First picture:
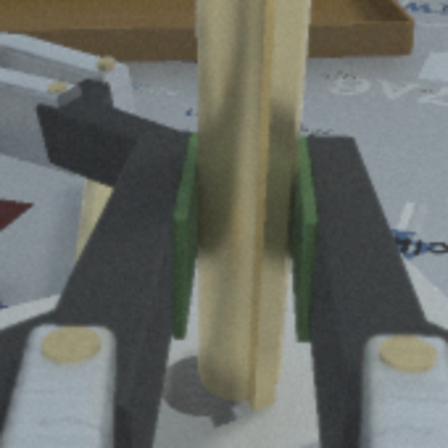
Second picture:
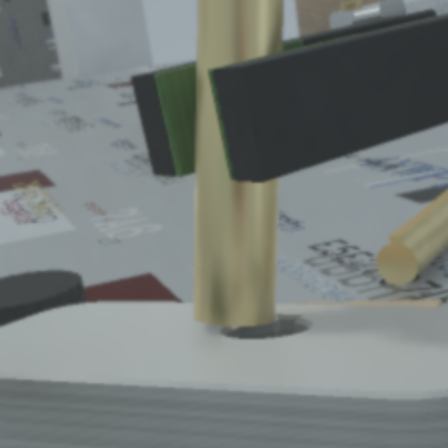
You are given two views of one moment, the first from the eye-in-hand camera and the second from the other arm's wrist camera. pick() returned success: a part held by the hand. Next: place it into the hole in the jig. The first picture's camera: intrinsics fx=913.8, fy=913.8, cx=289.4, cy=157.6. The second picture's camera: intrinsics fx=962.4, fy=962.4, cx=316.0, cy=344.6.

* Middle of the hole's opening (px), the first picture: (202,381)
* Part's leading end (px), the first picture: (240,367)
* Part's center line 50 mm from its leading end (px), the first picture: (250,96)
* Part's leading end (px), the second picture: (234,319)
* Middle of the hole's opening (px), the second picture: (266,327)
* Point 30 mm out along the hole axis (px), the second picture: (250,133)
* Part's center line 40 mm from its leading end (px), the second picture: (239,60)
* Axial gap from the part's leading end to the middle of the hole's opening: 1 mm
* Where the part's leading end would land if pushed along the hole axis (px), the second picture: (235,325)
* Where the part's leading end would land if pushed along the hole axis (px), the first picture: (239,372)
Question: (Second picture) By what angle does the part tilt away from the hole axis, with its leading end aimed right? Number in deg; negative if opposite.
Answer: -6
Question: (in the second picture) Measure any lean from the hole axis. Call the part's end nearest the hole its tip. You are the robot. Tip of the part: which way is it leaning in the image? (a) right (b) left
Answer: b
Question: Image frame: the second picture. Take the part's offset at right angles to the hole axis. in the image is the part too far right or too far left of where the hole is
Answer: too far left
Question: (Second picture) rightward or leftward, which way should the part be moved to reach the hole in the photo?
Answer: rightward
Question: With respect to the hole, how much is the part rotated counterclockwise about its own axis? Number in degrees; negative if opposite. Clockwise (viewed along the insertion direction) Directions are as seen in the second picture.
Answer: -2
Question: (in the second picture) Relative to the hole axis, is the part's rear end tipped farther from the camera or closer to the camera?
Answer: Farther
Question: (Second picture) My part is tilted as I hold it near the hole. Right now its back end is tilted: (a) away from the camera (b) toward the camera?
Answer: a
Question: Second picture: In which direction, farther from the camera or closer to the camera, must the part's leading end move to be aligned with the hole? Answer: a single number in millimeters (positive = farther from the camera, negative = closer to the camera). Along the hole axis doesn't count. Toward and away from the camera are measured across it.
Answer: -3
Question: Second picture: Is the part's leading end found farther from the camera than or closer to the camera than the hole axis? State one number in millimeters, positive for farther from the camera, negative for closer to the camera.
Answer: 3
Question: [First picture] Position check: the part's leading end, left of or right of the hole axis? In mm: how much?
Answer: Right, 6 mm
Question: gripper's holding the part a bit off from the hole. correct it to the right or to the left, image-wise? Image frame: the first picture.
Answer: to the left
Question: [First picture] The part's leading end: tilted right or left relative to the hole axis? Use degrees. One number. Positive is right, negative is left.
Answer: 1
